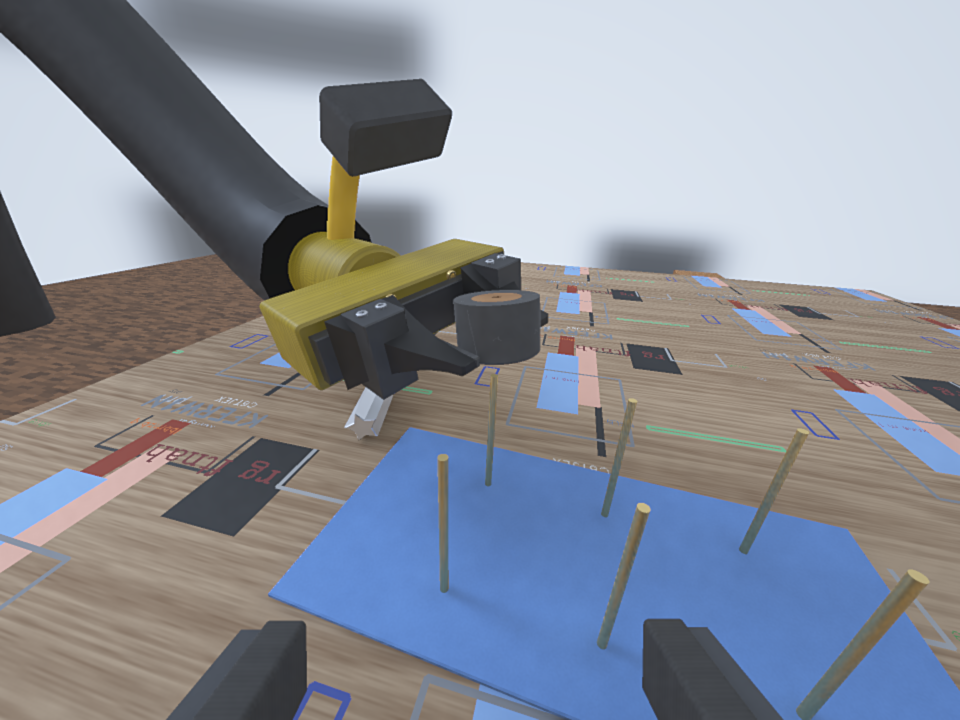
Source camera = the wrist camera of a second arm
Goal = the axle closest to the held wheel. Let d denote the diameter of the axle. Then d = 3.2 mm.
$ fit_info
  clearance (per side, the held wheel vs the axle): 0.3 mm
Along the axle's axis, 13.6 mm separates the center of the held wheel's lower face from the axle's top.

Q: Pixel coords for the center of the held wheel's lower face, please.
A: (499, 351)
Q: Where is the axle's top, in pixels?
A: (494, 375)
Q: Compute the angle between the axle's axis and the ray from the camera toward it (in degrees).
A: 62°
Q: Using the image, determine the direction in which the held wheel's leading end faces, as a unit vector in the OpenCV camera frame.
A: [0.06, 0.94, 0.33]
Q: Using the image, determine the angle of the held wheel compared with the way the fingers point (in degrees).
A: 81°
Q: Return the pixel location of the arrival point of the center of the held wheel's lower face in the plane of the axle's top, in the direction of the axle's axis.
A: (497, 382)
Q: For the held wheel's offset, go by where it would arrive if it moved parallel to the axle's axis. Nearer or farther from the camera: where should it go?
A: farther
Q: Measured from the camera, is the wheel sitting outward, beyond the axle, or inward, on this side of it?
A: Inward
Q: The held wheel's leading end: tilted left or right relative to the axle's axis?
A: right
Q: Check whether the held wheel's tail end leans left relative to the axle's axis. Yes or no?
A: yes
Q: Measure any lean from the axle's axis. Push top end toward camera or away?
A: toward
